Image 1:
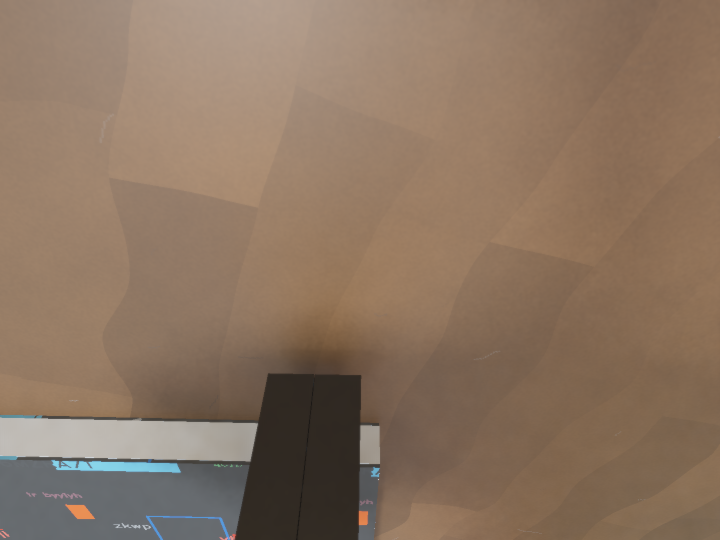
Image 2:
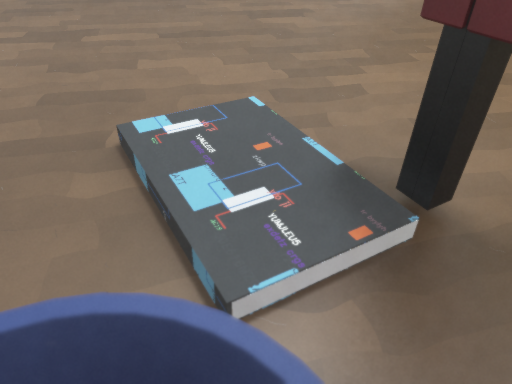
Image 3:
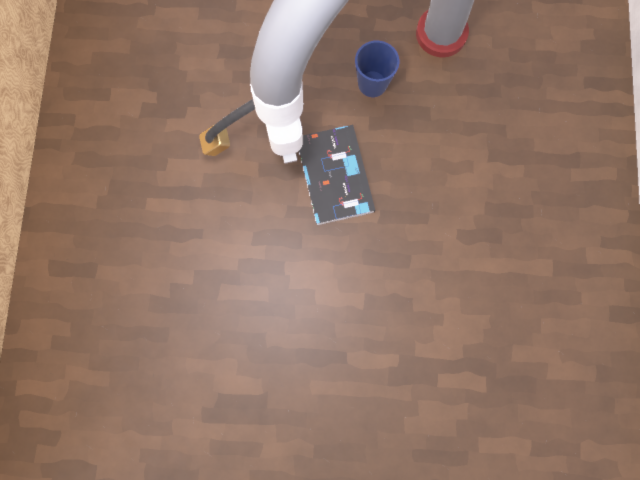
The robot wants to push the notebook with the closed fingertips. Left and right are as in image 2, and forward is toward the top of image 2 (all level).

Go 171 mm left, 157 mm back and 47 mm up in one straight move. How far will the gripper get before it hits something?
About 15 mm
